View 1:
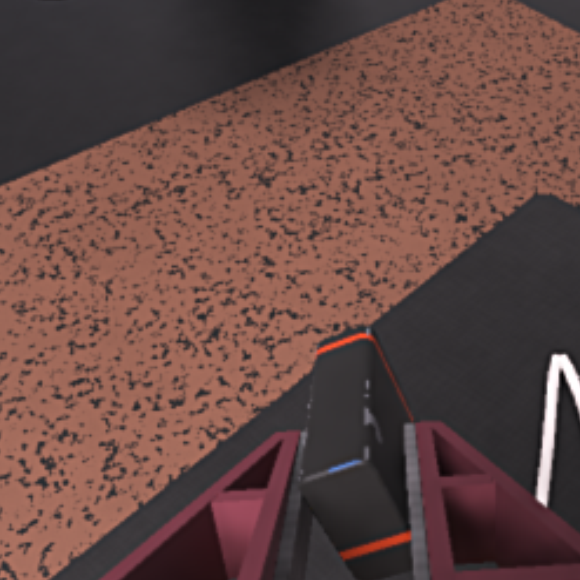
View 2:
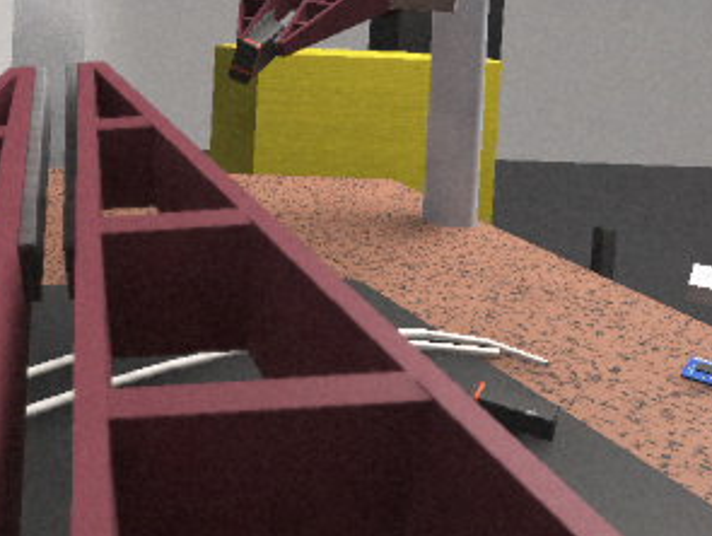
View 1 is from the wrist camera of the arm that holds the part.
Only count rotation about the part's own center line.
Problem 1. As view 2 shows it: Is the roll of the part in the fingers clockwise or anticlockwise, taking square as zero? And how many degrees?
clockwise, 18°
